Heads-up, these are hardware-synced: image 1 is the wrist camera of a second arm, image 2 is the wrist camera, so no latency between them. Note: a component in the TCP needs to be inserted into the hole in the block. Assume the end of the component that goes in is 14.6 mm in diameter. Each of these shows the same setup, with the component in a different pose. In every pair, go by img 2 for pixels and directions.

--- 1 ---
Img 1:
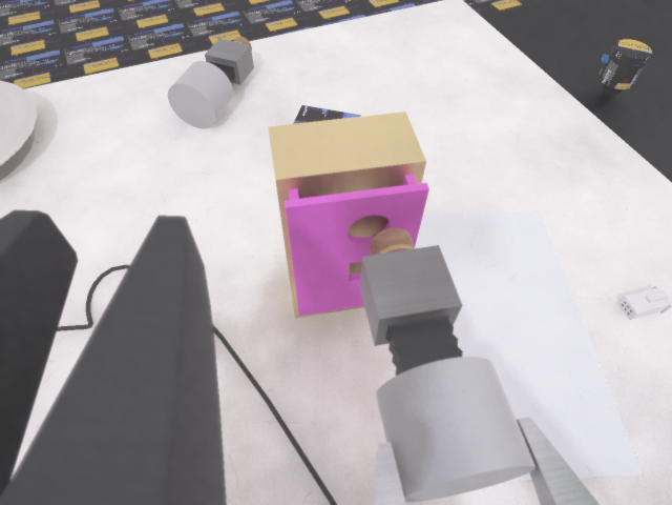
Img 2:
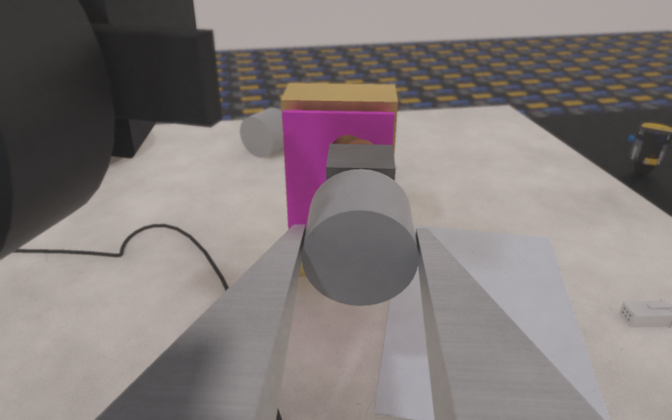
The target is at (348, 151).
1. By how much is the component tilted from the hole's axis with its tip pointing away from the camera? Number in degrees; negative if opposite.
0.3
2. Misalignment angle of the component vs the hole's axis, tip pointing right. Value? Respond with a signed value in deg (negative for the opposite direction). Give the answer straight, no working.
-0.4
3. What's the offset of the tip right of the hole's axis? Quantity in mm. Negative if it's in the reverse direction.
5
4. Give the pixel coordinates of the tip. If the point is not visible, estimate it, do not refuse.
(360, 154)
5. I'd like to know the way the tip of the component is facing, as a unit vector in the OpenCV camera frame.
[0.05, -0.50, 0.86]

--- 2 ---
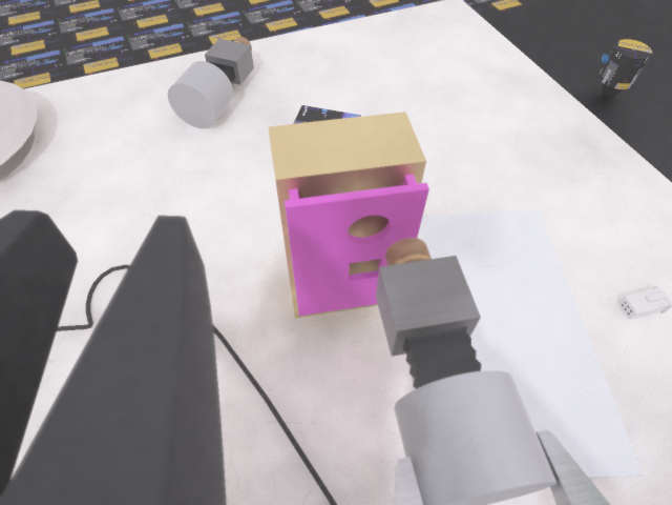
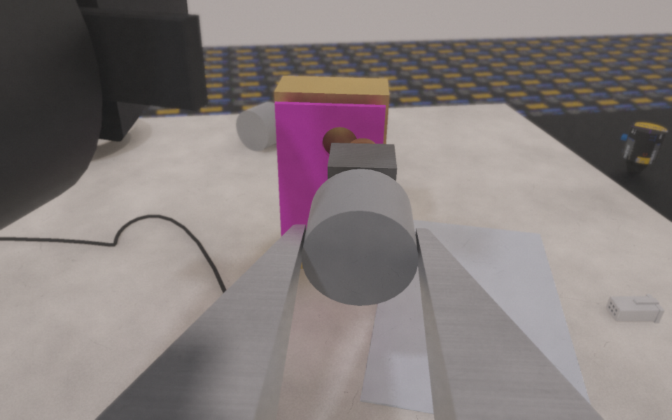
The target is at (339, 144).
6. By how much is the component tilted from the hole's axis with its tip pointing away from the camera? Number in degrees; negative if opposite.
0.0
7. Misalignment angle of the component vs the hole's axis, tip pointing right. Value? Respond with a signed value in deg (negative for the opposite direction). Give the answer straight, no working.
0.0
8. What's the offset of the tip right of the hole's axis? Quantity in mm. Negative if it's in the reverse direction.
10
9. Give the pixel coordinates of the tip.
(362, 153)
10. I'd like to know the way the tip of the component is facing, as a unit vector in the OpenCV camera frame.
[0.06, -0.51, 0.86]

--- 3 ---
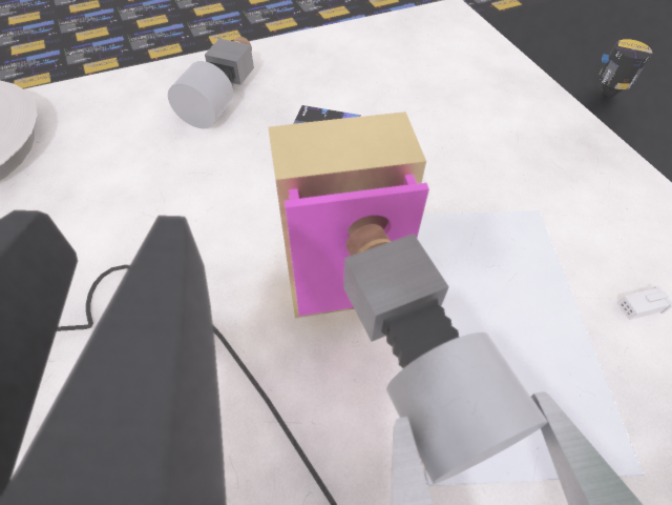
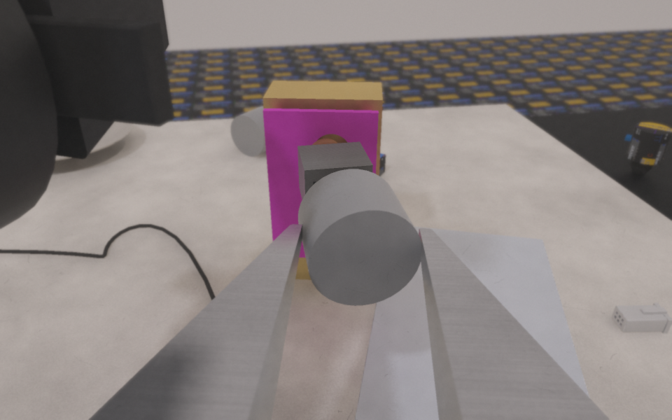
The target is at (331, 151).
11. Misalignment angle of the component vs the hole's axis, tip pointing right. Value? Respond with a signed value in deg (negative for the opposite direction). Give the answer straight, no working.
-13.2
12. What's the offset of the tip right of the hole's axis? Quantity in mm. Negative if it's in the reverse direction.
-3
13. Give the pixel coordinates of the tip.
(324, 153)
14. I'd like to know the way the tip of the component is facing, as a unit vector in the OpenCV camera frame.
[-0.17, -0.50, 0.85]
